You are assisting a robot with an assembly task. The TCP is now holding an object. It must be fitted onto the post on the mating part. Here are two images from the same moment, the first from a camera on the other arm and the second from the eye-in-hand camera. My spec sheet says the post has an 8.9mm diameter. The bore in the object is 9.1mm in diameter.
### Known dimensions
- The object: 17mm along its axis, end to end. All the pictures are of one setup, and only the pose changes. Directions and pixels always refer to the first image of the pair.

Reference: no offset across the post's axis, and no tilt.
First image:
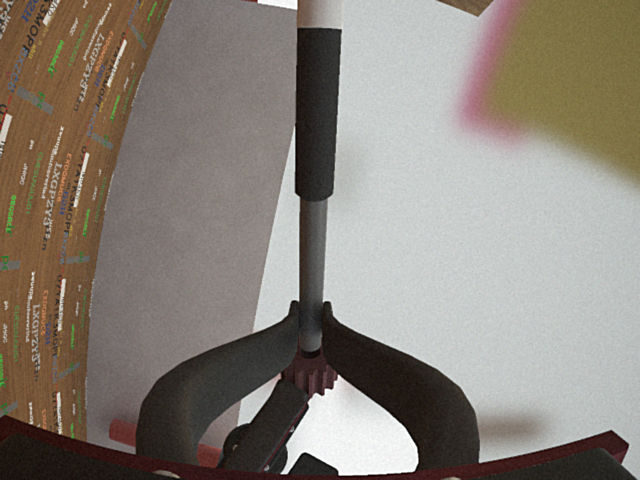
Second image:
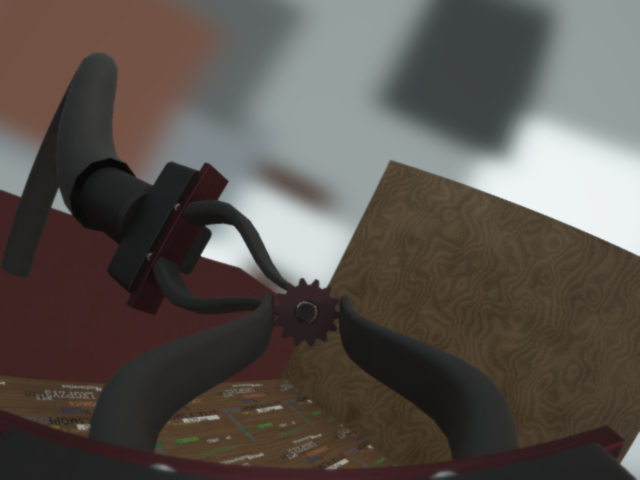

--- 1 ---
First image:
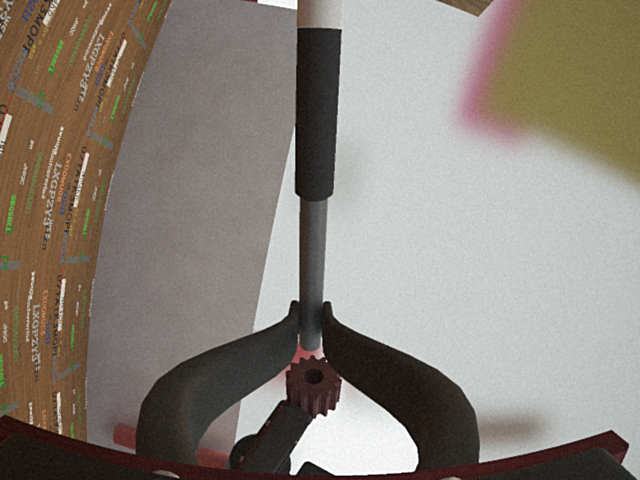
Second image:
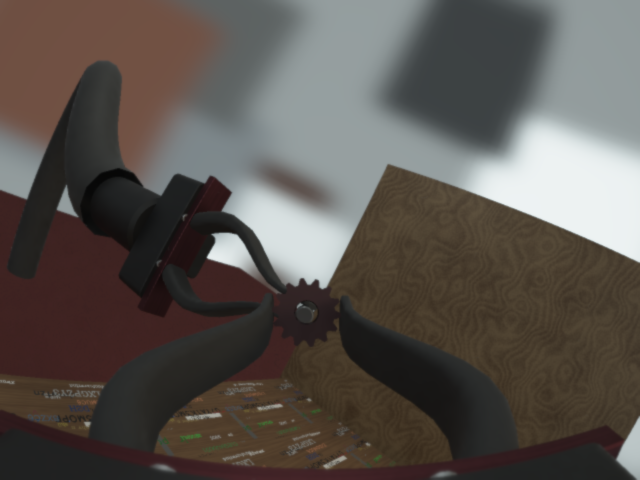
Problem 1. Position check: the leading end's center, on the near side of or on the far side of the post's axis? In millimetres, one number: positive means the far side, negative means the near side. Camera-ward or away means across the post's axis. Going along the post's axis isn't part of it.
0

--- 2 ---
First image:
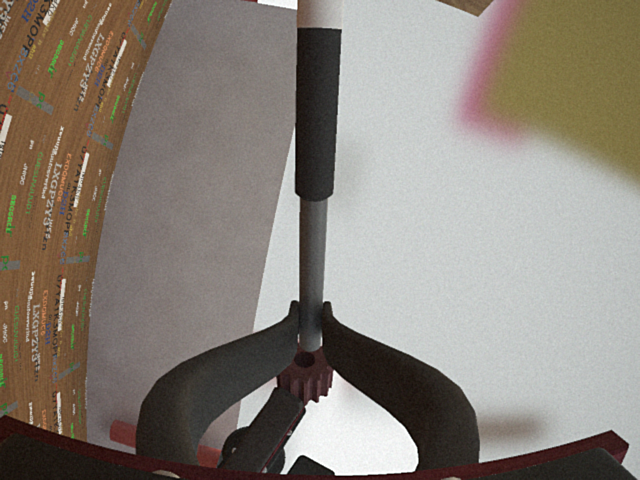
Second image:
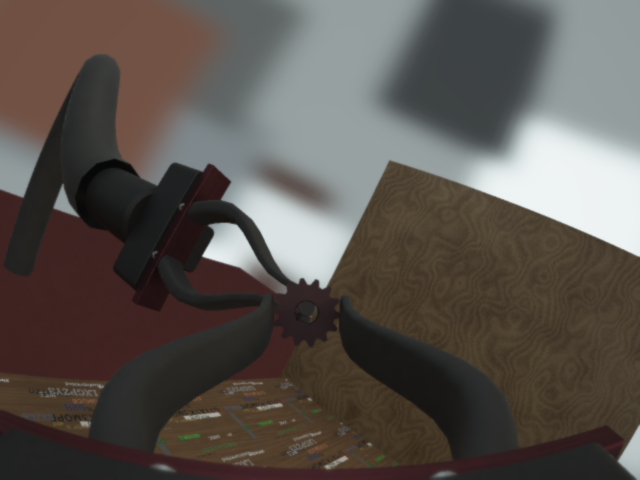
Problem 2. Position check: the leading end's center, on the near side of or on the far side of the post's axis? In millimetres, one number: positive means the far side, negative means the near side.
+1

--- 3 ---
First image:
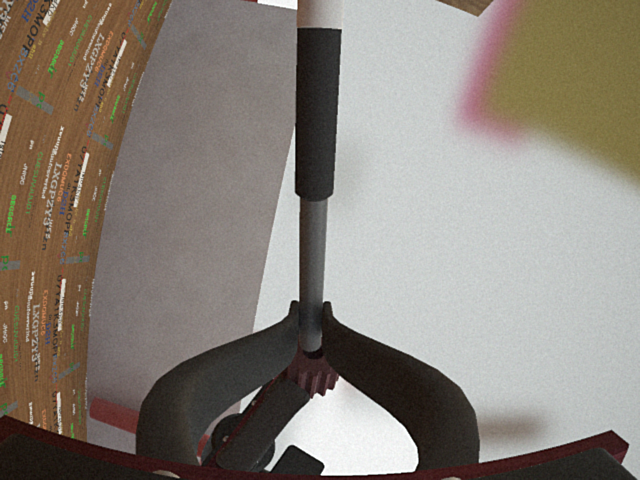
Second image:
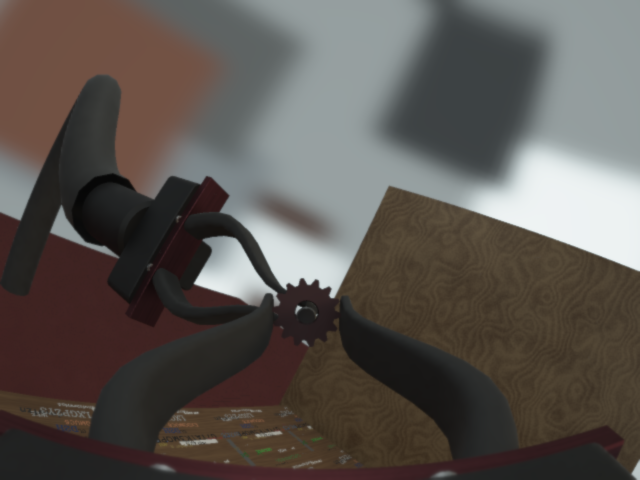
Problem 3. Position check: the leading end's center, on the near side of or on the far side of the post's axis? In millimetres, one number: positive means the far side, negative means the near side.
-1
